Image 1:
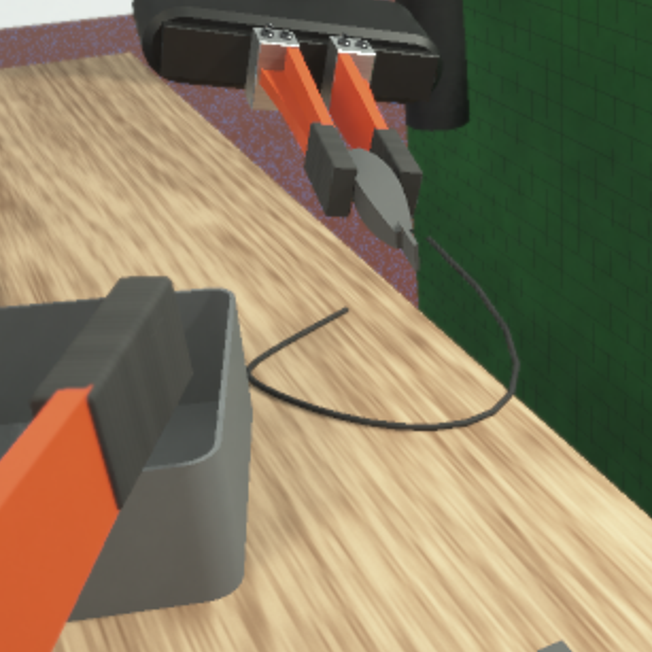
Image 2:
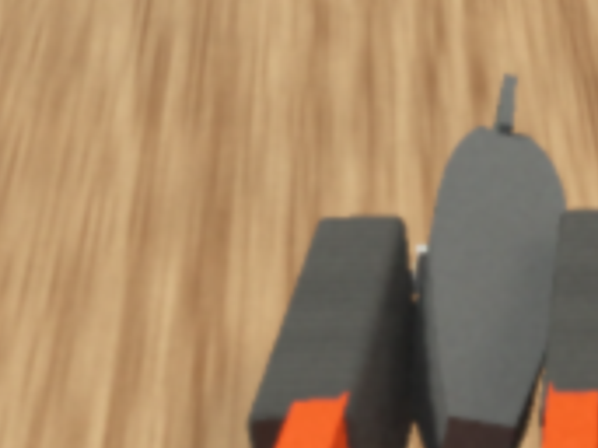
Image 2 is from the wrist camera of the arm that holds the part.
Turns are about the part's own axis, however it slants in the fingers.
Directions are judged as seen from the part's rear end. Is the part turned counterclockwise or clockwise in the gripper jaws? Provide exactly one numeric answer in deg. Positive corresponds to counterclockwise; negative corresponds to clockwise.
-15.2
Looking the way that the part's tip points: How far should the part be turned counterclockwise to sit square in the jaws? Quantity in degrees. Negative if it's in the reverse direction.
15.2
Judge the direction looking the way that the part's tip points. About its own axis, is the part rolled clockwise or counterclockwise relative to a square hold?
Clockwise
